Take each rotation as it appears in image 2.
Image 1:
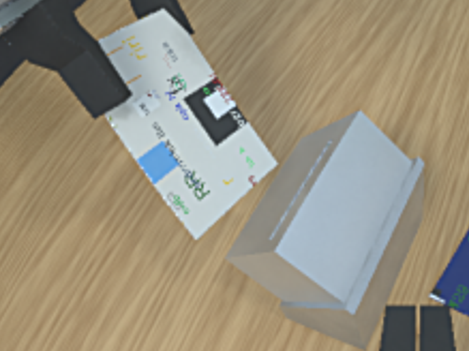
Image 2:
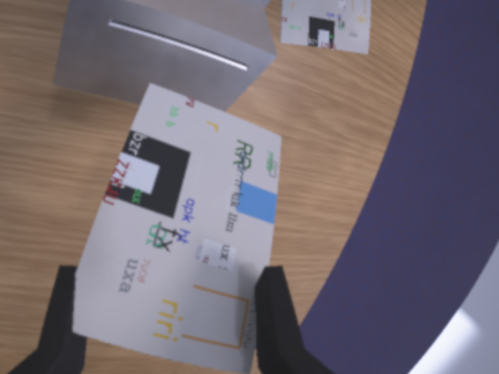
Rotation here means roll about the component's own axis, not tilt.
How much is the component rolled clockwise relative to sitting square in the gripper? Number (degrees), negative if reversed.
16
